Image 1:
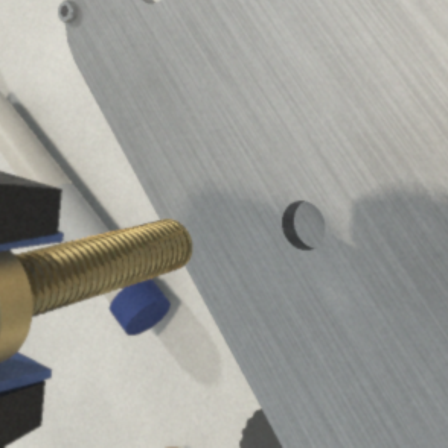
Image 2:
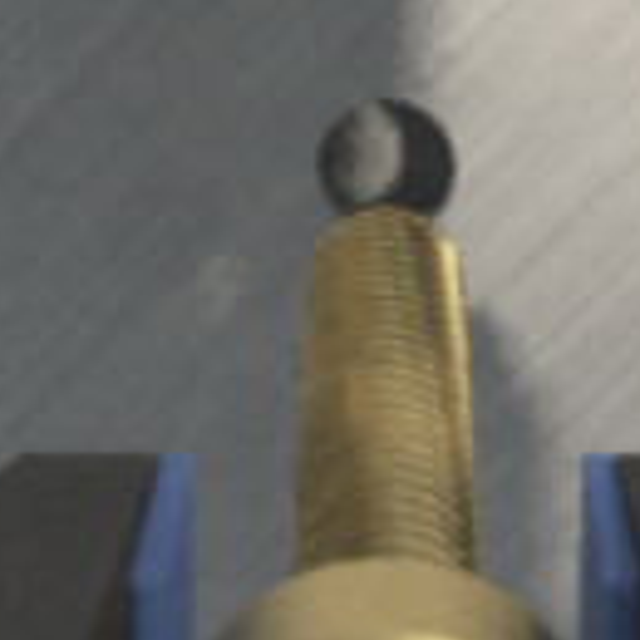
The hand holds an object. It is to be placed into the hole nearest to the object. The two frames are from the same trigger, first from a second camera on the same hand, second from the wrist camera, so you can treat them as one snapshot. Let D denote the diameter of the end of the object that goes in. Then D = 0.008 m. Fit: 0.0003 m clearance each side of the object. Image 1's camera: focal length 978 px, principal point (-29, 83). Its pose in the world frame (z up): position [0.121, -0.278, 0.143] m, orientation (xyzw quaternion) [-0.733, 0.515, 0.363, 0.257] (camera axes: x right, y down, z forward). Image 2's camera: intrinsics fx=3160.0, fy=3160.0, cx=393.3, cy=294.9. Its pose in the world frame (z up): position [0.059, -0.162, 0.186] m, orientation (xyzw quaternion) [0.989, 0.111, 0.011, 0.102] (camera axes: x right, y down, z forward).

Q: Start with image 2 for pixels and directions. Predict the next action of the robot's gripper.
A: Tilt the object's rear end 12° up in the image, pivoting on its tip. Then guide it straight in.
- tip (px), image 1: (170, 244)
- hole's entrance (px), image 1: (303, 225)
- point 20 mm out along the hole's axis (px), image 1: (228, 236)
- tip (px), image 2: (385, 278)
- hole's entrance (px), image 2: (386, 168)
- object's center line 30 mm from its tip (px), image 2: (385, 563)
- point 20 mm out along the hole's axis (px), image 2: (385, 229)
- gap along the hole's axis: 34 mm
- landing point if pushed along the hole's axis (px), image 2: (386, 168)
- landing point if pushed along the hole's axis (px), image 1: (303, 225)
